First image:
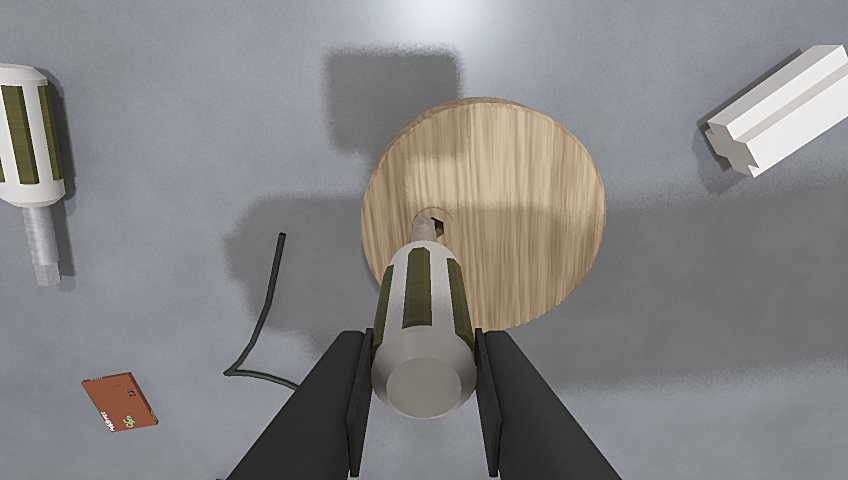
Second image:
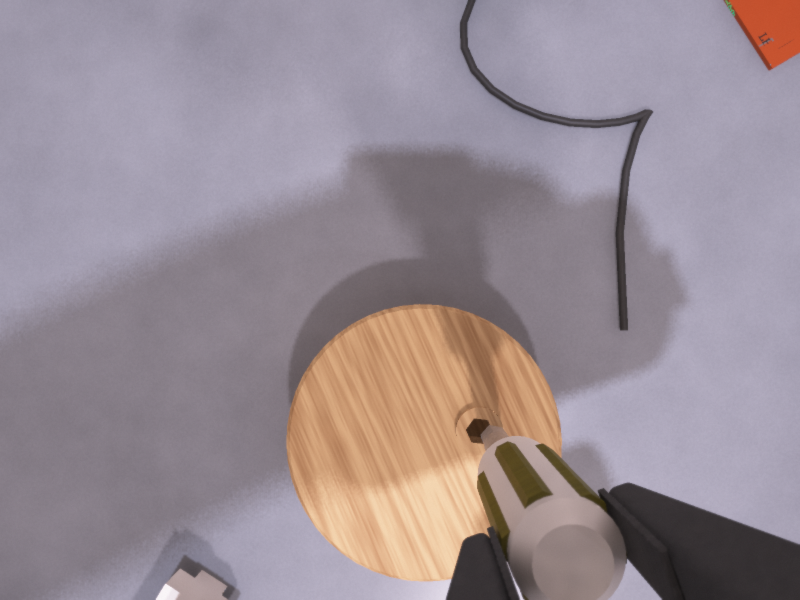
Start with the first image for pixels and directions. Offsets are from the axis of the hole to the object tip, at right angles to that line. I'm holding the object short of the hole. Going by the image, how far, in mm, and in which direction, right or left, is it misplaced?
3.1 mm, left

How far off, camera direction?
2.5 mm too close to the camera.

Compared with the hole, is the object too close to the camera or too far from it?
Too close

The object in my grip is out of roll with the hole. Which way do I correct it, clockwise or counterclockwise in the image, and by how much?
Counterclockwise, by 4.5°.

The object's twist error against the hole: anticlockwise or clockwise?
The twist error is clockwise.

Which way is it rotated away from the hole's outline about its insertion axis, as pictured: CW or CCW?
CW
